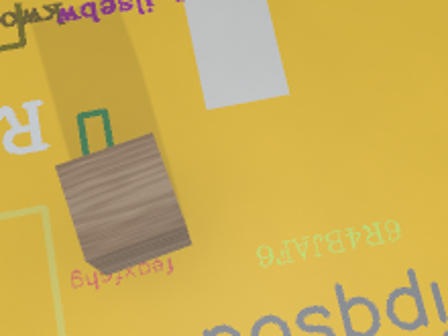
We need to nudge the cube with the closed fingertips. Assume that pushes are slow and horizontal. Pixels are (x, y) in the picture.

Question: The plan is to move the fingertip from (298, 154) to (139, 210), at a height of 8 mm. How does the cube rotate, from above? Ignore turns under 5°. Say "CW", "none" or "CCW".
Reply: none

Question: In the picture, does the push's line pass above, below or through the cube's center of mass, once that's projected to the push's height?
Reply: Through it

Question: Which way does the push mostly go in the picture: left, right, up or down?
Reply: left
